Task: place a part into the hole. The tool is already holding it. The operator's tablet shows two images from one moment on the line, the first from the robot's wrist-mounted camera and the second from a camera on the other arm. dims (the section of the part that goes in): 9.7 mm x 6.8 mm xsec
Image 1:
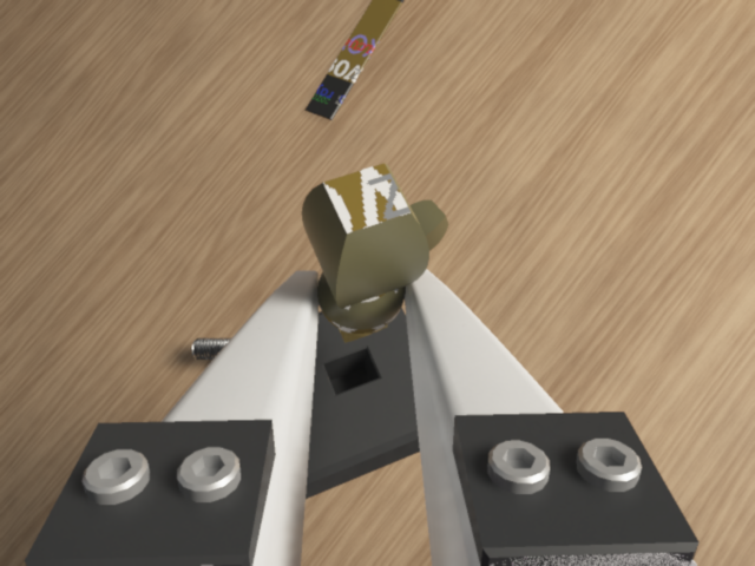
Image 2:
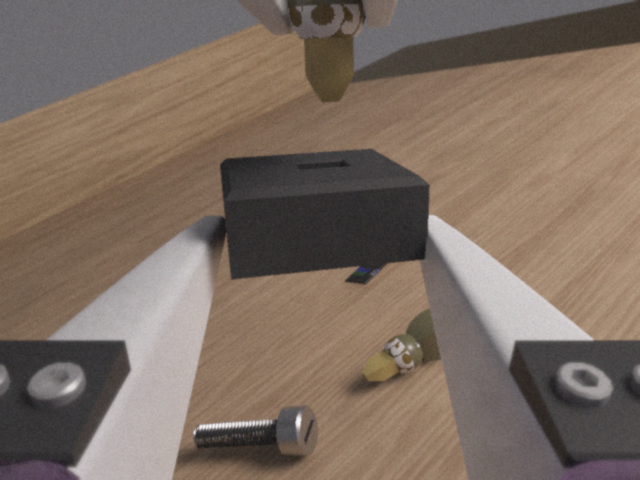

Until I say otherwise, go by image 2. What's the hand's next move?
Move the part 2 mm left and 3 mm towards the camera. Then push it straight in.
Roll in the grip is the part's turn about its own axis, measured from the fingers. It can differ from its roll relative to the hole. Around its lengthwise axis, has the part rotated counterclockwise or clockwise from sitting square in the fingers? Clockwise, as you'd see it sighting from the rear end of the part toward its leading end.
counterclockwise
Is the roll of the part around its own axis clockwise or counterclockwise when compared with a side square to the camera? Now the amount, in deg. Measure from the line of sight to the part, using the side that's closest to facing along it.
12° counterclockwise
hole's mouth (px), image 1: (351, 370)
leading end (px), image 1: (359, 332)
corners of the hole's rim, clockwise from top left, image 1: (323, 363), (366, 347), (379, 377), (335, 394)
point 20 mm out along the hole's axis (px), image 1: (352, 337)
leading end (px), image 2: (329, 101)
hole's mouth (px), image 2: (321, 164)
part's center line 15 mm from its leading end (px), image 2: (328, 31)
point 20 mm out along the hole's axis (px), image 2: (318, 73)
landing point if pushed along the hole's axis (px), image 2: (331, 161)
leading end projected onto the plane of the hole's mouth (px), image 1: (358, 355)
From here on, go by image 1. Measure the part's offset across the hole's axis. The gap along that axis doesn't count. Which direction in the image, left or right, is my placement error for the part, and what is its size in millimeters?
Right, 2 mm
